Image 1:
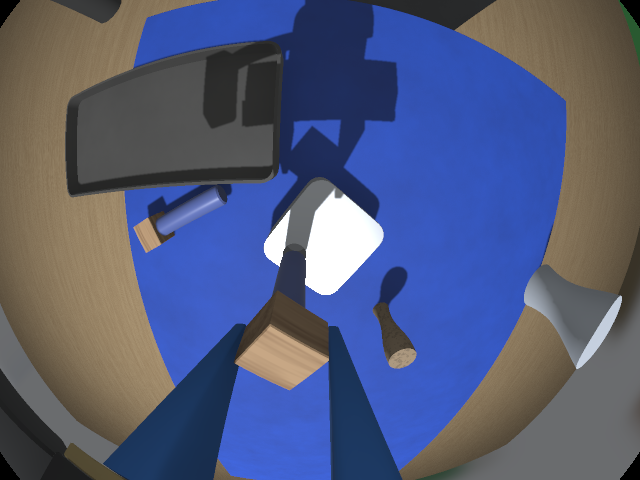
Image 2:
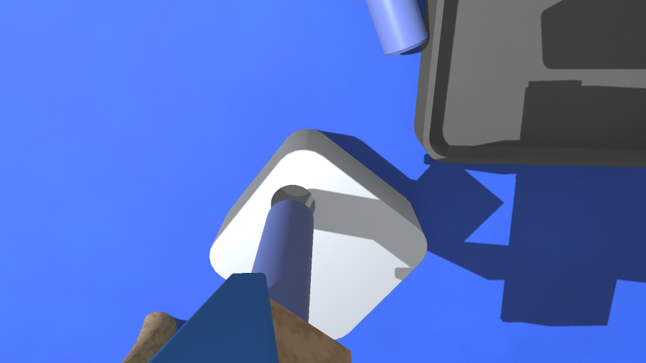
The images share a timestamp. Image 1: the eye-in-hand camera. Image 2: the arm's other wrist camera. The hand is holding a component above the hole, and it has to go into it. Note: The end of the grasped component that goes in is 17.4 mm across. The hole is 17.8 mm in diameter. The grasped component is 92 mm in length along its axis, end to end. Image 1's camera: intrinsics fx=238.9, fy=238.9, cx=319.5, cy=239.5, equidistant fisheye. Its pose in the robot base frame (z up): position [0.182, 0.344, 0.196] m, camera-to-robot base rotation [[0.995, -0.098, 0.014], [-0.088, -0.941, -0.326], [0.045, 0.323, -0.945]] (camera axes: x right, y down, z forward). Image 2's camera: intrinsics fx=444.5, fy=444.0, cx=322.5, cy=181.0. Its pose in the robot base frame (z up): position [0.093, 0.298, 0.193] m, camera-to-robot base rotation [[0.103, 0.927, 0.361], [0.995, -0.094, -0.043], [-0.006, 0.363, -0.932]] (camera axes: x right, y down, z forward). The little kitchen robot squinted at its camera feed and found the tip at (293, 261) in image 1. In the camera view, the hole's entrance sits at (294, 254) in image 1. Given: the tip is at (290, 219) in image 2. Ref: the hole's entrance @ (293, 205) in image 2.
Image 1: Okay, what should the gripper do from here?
It's lined up and straight, so guide it straight in.
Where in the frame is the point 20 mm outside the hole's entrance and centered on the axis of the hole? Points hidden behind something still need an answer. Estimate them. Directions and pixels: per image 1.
(292, 266)
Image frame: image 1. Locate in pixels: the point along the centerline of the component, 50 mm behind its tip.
(288, 301)
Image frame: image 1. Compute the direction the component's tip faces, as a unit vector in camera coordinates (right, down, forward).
[-0.05, -0.32, 0.95]
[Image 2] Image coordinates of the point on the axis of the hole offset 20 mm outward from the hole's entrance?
(289, 228)
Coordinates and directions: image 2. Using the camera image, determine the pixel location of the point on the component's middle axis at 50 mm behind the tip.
(276, 302)
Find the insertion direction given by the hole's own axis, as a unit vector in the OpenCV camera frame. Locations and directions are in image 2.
[0.01, -0.36, 0.93]
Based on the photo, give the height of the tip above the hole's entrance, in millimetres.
12.6 mm
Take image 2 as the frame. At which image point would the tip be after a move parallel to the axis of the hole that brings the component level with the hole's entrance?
(293, 205)
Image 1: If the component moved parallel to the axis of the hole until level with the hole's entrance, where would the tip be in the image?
(294, 254)
